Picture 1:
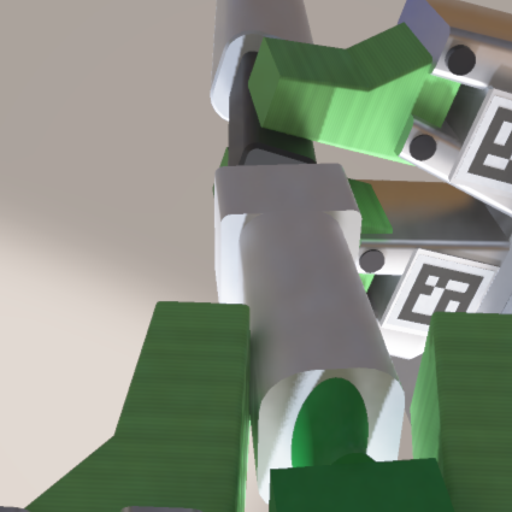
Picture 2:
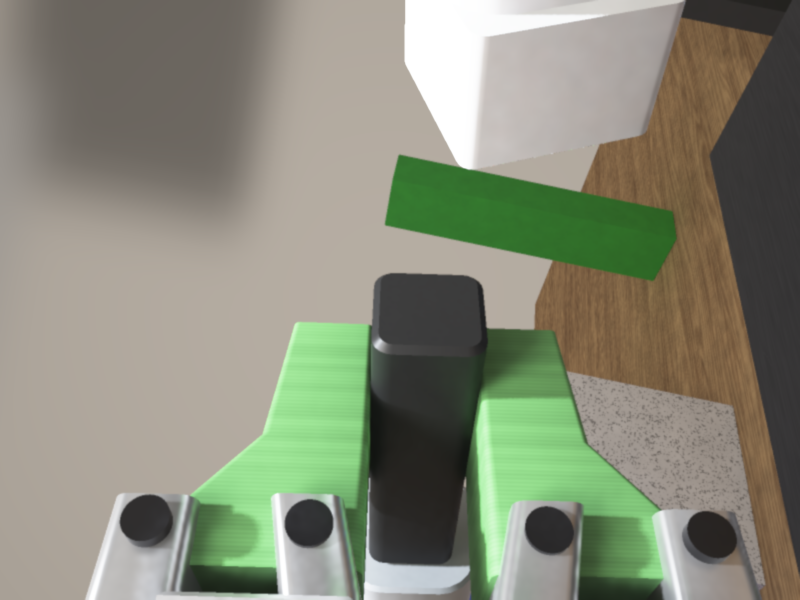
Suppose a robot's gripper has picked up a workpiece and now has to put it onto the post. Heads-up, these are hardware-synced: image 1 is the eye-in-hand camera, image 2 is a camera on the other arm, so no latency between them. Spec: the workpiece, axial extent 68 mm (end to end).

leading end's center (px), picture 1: (277, 219)
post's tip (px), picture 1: (272, 186)
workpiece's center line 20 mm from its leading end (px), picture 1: (298, 311)
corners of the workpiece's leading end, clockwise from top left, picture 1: (214, 165), (344, 161), (335, 269), (214, 274)
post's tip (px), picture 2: (429, 308)
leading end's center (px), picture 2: (520, 95)
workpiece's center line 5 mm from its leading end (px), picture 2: (527, 44)
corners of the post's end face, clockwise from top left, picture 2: (381, 272), (476, 275), (482, 347), (378, 343)
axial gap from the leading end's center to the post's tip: 24.3 mm
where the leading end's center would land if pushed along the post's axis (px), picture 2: (488, 294)
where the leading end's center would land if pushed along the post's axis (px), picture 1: (271, 145)
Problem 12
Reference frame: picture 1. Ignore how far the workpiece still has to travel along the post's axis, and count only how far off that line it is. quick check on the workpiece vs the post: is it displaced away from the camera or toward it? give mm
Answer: toward the camera, 6.8 mm
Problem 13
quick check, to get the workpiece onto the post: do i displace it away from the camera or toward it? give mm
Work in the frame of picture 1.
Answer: away from the camera, 6.8 mm
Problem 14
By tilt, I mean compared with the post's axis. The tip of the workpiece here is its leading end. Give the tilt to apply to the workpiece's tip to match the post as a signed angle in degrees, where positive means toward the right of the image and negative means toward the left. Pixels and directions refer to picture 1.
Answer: +4°
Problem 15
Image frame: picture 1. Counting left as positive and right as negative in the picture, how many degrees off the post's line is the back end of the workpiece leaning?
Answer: -4°
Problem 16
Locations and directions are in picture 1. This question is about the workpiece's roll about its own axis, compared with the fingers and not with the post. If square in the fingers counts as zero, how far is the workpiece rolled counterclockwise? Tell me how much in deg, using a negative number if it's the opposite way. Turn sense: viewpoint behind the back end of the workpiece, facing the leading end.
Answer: -1
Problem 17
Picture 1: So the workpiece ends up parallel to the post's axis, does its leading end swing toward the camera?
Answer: no
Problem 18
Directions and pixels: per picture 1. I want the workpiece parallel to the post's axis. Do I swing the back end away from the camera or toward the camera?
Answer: toward
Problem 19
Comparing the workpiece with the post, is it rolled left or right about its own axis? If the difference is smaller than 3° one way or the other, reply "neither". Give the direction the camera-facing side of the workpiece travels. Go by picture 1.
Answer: left
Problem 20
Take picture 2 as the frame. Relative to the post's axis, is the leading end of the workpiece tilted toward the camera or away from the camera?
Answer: away
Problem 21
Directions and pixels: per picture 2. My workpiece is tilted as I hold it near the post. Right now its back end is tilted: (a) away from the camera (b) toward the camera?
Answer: b
